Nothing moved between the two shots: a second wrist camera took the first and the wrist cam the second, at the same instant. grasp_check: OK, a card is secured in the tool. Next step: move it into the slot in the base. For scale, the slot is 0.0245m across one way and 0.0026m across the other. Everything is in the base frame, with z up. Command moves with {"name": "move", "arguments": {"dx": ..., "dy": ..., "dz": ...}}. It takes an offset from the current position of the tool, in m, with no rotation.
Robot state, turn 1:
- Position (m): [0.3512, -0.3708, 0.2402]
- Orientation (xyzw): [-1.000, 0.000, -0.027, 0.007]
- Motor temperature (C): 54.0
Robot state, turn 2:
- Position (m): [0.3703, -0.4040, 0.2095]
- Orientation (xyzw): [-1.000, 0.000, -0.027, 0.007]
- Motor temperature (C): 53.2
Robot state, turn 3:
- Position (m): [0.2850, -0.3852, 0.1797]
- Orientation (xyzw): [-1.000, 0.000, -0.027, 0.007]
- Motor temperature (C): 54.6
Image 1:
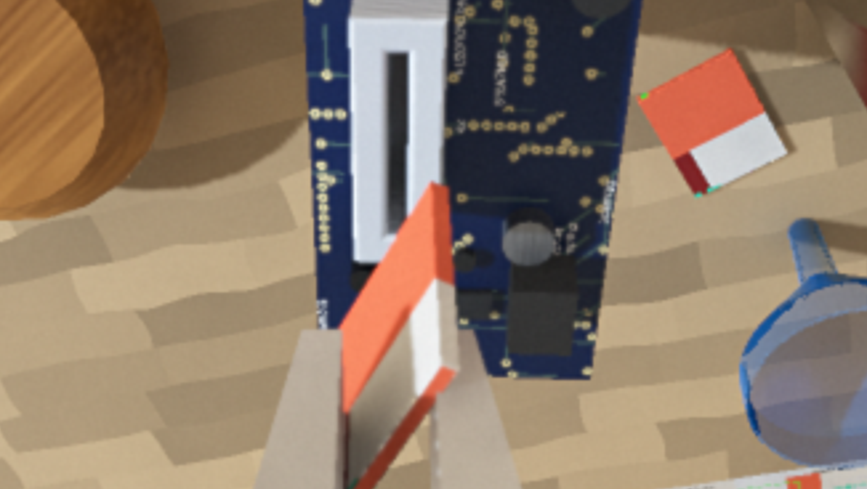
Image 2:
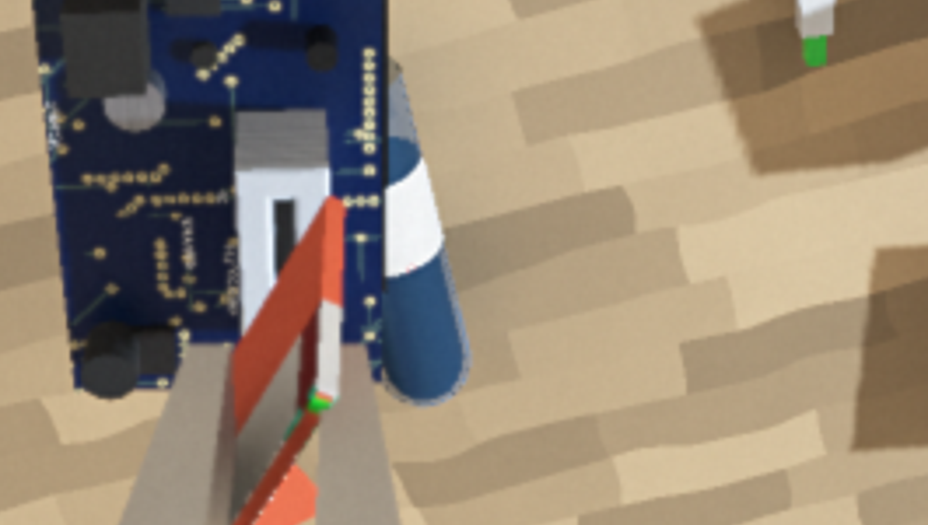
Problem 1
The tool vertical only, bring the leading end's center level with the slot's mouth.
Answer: {"name": "move", "arguments": {"dx": 0.0000, "dy": 0.0000, "dz": -0.0102}}
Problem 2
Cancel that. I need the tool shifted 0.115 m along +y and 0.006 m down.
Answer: {"name": "move", "arguments": {"dx": 0.0000, "dy": 0.1150, "dz": -0.0060}}
